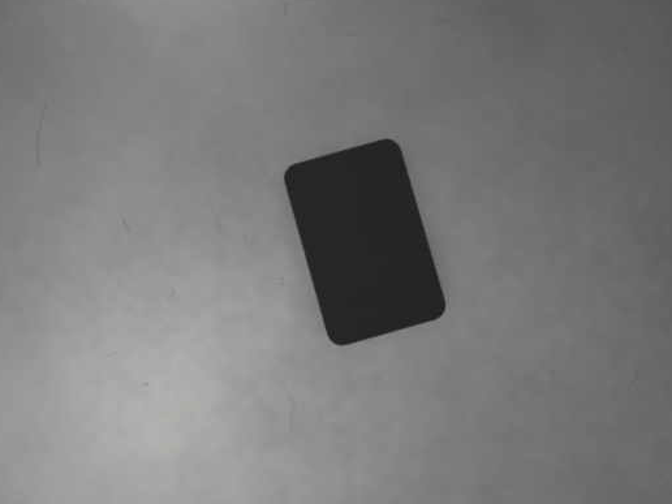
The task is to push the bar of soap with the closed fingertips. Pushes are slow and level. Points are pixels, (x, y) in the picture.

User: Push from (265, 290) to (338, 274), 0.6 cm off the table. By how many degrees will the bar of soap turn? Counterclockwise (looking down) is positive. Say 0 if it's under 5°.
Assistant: 11
